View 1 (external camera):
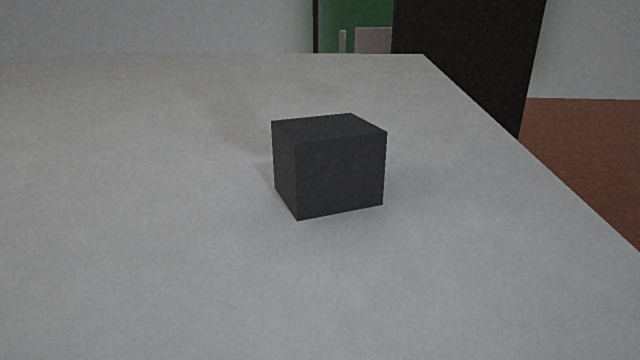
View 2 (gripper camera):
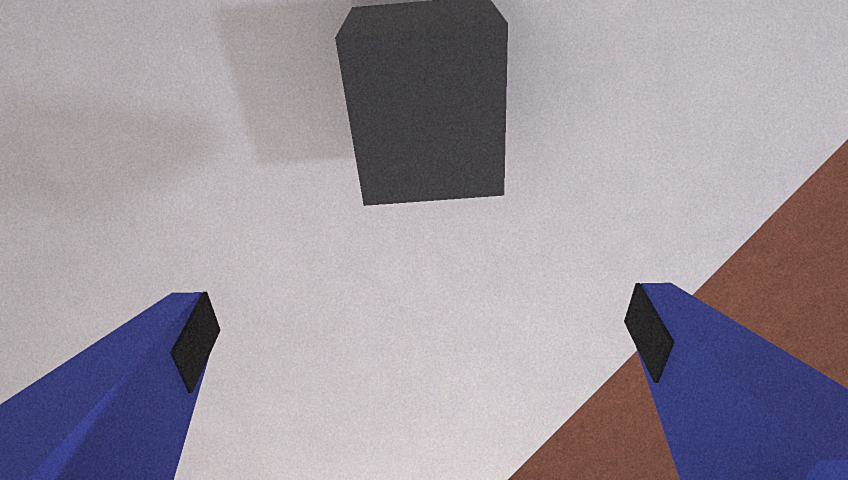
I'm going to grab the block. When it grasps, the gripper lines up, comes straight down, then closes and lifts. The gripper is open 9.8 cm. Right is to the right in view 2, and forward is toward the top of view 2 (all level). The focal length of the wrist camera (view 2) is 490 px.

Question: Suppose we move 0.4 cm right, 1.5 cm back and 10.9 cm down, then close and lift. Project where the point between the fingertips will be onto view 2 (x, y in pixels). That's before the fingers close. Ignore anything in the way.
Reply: (427, 160)

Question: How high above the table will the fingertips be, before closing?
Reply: 3.0 cm

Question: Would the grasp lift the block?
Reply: Yes.

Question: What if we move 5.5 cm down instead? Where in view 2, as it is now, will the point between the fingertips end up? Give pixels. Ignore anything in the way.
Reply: (420, 192)

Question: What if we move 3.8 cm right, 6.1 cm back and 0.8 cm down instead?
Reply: (540, 429)

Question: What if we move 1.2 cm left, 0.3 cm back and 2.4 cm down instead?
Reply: (379, 257)

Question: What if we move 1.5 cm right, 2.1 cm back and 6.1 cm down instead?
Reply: (462, 233)

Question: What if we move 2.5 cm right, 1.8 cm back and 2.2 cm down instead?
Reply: (504, 298)

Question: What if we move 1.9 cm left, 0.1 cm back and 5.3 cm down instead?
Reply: (360, 197)

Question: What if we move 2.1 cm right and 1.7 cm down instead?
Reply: (501, 262)

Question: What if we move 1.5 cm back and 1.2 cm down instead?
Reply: (421, 318)
